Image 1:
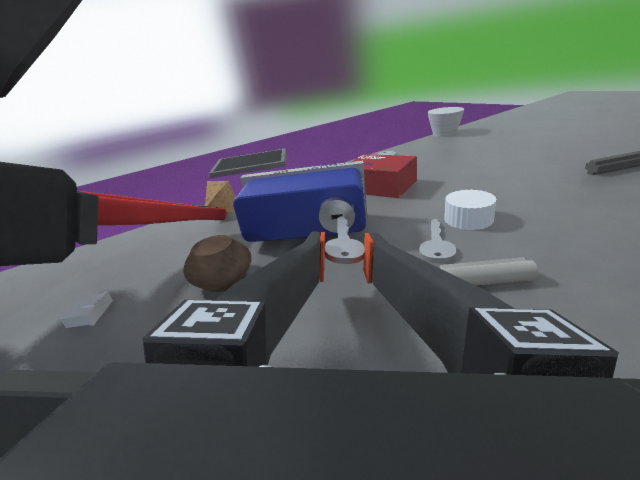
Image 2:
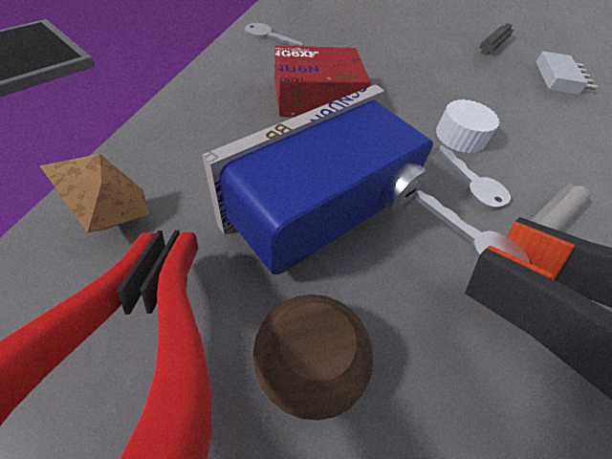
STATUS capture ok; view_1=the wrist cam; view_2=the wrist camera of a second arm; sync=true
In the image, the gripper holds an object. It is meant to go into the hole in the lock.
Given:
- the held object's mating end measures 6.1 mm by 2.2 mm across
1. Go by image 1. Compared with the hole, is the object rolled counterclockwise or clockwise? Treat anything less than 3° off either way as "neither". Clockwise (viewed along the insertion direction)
clockwise
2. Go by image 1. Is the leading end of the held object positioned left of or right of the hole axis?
right
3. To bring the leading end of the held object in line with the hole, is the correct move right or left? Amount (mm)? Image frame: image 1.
left, 3 mm
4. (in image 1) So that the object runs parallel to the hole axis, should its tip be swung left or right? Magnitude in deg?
right, 1°
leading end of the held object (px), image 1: (342, 217)
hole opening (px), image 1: (336, 216)
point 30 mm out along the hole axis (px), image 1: (336, 241)
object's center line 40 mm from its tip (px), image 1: (344, 251)
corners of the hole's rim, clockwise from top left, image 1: (331, 215), (342, 213), (342, 218), (331, 219)
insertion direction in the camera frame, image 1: [0.05, -0.49, 0.87]
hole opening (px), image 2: (410, 193)
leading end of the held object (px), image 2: (417, 192)
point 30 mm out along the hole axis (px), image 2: (469, 242)
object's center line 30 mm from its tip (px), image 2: (478, 239)
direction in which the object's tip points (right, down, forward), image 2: [-0.64, -0.64, 0.42]
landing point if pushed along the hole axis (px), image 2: (414, 190)
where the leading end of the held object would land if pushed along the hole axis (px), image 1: (342, 217)
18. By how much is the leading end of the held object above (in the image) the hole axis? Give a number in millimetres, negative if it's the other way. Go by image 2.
+2
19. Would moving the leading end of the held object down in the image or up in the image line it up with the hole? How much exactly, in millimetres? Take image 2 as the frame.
down, 2 mm
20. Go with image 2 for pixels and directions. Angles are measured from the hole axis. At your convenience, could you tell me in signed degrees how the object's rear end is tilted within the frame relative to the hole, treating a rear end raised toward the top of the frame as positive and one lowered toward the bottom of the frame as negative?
+2°
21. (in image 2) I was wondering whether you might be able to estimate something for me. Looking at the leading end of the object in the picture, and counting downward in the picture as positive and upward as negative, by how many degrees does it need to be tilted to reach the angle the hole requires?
-2°
